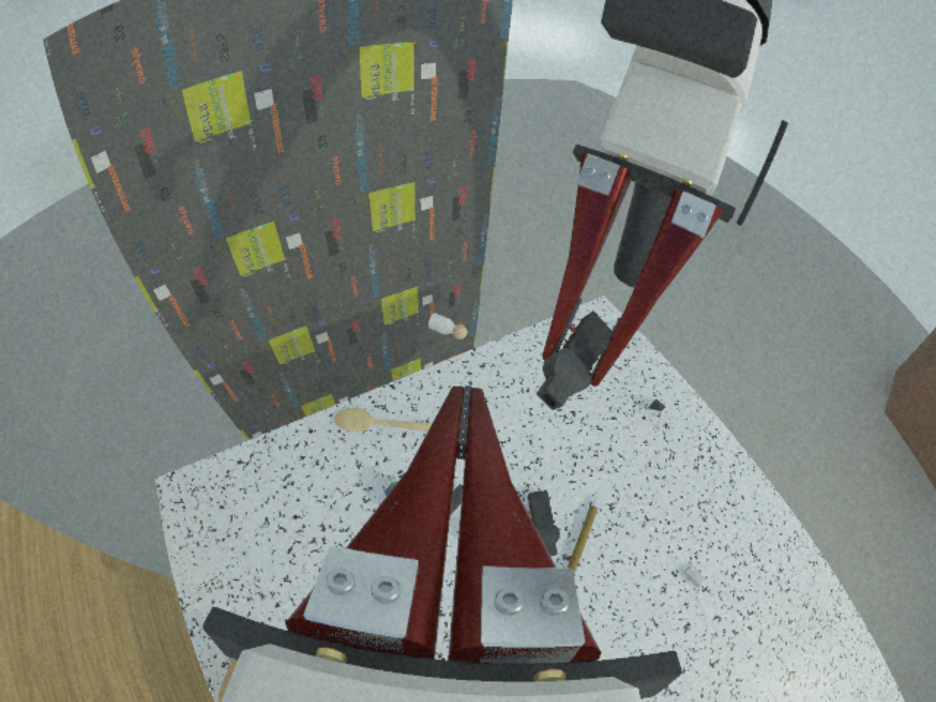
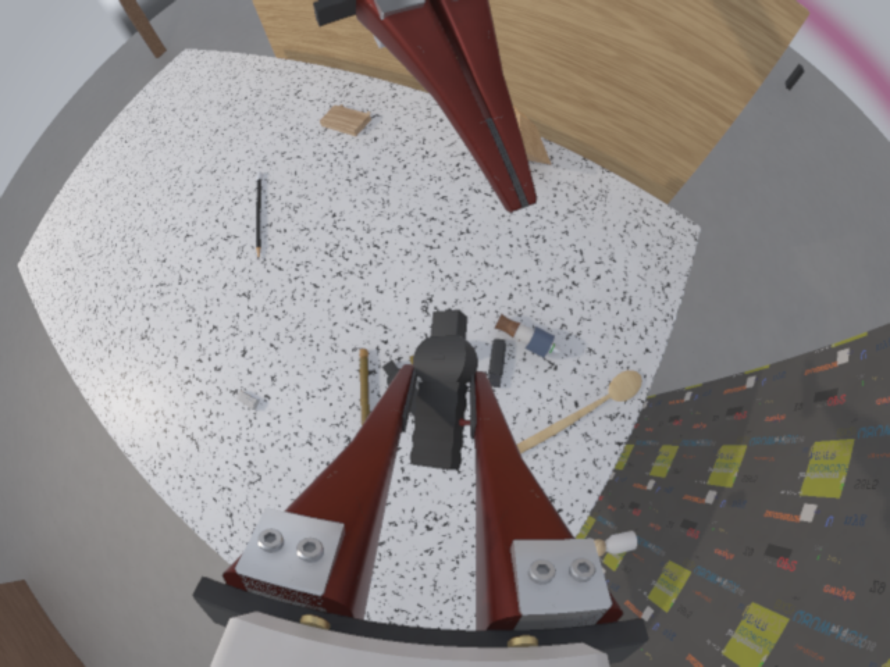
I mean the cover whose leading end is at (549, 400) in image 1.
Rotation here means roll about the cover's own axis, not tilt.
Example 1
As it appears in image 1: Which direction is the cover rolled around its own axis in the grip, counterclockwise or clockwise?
Clockwise
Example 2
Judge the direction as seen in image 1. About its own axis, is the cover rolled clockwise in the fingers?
Yes
